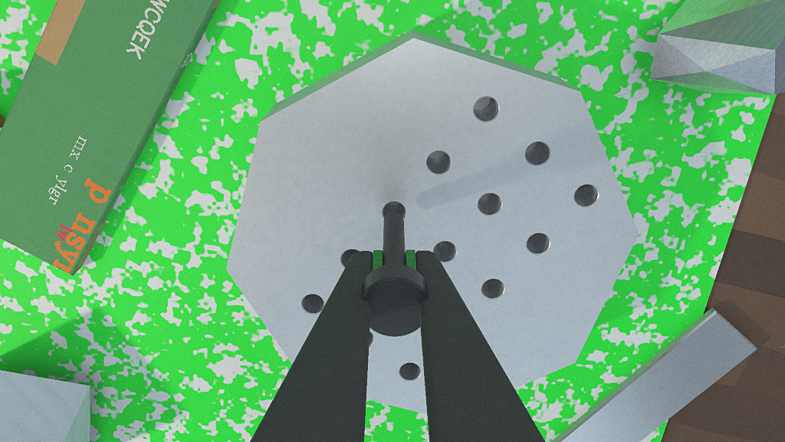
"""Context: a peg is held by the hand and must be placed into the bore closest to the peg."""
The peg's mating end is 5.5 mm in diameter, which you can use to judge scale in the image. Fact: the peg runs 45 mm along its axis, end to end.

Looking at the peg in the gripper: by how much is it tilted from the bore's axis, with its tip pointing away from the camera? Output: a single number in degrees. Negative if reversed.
-2
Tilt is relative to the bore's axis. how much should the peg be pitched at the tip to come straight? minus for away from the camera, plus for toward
-2°
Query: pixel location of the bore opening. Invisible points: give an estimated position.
(394, 212)
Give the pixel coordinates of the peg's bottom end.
(393, 220)
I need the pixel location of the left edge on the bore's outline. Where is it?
(382, 213)
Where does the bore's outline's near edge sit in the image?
(394, 202)
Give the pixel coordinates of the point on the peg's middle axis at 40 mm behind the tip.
(394, 296)
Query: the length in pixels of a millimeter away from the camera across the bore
3.3
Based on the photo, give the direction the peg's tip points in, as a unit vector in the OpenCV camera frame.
[0.00, -0.41, 0.91]
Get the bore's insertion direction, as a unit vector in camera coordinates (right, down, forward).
[0.00, -0.37, 0.93]
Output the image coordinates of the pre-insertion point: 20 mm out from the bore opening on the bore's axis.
(394, 241)
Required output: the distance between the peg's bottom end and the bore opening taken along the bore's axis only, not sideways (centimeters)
0.64 cm
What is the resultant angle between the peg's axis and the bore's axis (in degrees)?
2°
